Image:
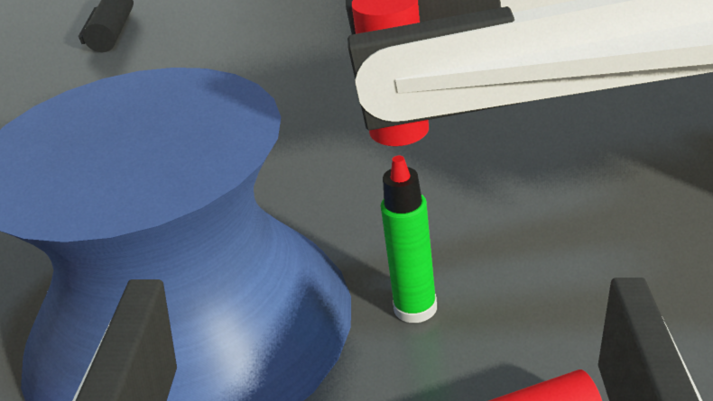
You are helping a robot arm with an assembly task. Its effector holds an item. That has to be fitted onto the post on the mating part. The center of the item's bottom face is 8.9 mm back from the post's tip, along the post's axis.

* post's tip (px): (398, 158)
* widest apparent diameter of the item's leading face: 59 px
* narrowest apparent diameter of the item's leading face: 32 px
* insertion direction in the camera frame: [0.09, 0.79, 0.61]
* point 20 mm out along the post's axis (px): (389, 84)
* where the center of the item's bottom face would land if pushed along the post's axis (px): (402, 162)
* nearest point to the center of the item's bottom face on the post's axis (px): (394, 126)

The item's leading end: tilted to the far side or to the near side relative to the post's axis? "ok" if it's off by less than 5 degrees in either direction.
ok

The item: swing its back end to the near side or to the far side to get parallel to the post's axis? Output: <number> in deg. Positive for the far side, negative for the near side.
0

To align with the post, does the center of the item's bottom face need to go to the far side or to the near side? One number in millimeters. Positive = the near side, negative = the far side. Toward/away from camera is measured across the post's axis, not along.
-1.8
